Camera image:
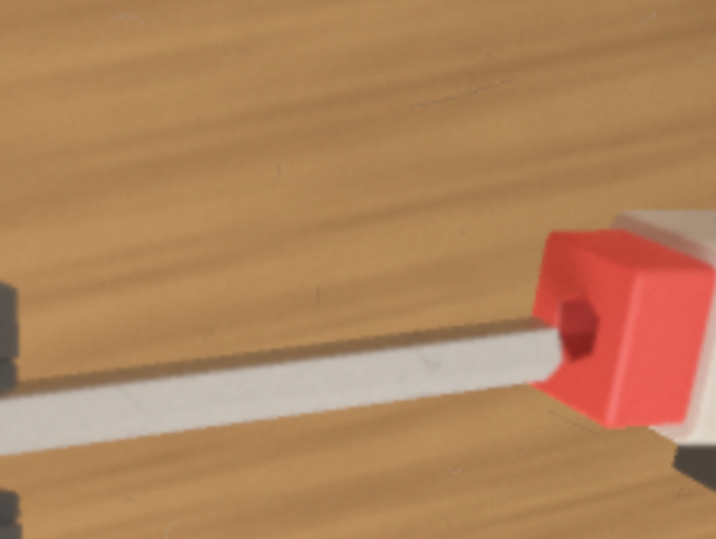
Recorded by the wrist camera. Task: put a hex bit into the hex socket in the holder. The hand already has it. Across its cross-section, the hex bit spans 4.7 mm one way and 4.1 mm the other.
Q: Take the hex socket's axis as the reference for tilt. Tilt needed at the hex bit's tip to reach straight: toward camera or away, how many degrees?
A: Toward, 3°
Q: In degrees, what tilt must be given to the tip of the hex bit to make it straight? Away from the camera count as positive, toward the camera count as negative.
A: -3°
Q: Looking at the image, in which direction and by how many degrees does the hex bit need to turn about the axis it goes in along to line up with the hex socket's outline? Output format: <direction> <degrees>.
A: clockwise 24
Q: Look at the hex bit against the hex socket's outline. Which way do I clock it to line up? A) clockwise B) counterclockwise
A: A
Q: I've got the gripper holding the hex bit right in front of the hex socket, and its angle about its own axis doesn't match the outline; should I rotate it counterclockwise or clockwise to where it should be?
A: Rotate it 24° clockwise.
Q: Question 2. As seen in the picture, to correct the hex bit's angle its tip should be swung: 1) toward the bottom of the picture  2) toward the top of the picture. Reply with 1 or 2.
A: 1
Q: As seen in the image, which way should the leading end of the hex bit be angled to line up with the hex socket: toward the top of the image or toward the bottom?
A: bottom
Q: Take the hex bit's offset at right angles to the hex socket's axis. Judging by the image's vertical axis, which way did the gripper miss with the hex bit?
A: Down
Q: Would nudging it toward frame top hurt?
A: No
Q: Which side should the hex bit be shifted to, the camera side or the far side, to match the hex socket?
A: The far side, 2 mm.
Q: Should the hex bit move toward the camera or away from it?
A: away
